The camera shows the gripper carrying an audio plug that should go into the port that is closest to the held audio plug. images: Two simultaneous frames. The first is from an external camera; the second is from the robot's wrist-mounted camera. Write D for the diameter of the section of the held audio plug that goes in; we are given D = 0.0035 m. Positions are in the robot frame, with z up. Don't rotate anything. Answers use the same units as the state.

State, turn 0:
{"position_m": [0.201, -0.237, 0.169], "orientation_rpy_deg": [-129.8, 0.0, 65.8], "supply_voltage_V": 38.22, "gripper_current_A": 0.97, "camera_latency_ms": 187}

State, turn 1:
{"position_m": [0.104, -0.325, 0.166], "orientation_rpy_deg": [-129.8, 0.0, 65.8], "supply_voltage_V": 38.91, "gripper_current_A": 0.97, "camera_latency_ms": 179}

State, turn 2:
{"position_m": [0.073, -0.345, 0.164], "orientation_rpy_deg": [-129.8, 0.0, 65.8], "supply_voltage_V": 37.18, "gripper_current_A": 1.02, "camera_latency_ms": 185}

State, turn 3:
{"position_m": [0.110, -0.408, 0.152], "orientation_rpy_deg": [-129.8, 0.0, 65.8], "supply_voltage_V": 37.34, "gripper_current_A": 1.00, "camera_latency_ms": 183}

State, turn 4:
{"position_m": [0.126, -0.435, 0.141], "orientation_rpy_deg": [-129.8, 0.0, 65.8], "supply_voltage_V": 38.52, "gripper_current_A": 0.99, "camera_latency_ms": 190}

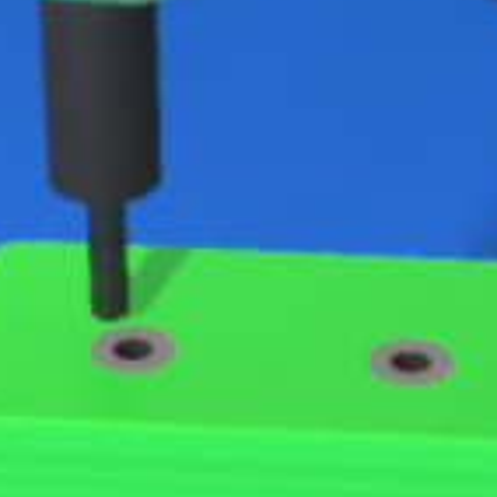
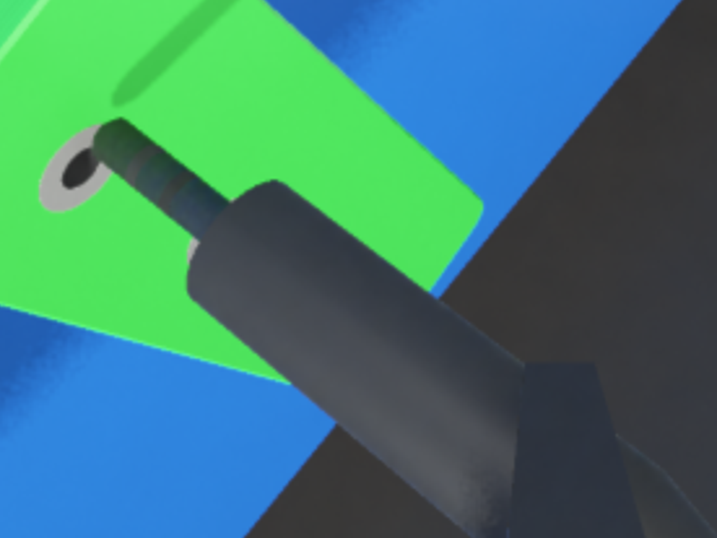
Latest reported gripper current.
0.99 A
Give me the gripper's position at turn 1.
[0.104, -0.325, 0.166]
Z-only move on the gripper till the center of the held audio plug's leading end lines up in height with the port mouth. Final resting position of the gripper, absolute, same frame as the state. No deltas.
[0.126, -0.435, 0.140]
